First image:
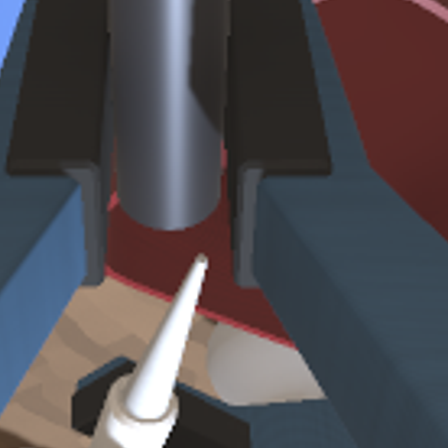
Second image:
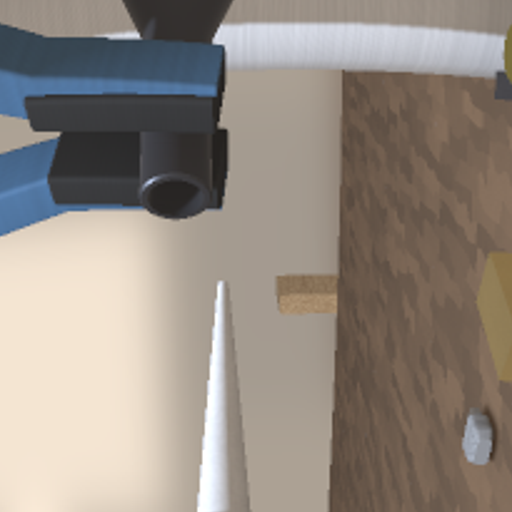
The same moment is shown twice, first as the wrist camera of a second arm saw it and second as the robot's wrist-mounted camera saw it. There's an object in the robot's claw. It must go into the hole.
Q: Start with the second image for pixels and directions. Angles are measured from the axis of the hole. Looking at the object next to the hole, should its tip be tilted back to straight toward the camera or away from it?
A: Its tip should be tilted back away from the camera.
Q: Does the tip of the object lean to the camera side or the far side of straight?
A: It leans to the camera side, by 14°.
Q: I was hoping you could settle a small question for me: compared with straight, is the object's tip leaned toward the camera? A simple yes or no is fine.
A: Yes
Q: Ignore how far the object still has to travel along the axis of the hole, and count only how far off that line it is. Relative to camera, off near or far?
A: Near
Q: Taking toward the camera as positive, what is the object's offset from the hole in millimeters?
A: 4.7 mm
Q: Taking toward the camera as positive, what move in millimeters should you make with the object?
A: -4.7 mm
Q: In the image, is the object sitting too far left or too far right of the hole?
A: Right
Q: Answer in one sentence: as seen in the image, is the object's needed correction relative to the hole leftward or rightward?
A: Its needed correction is leftward.
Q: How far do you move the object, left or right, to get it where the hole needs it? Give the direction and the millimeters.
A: 7.1 mm left
